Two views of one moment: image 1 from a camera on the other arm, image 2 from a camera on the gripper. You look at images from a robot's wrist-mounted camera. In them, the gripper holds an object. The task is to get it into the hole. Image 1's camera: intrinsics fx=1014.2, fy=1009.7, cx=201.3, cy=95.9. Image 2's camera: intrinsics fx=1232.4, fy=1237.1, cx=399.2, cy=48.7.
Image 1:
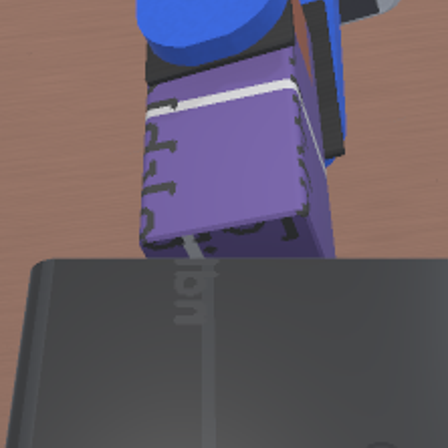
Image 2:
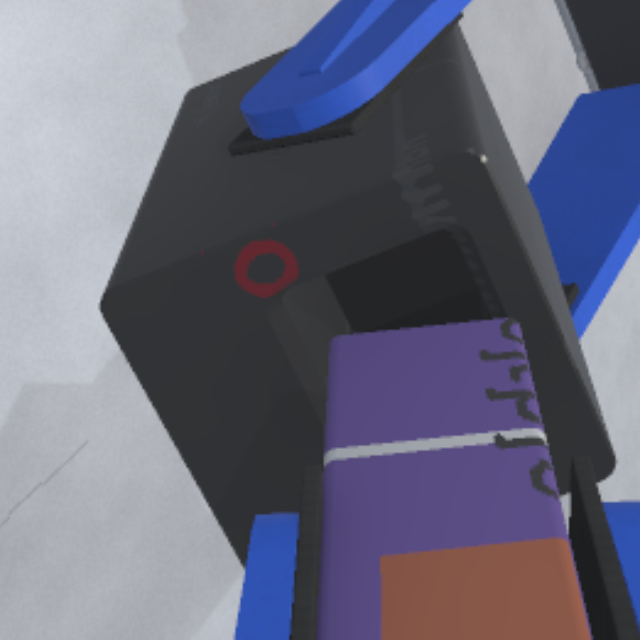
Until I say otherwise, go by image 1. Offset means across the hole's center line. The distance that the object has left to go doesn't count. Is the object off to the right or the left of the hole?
It's off to the left.
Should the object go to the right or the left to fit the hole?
It should go to the right.
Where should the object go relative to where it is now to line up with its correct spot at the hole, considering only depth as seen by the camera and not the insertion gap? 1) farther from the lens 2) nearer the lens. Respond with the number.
1
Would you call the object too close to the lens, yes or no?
Yes
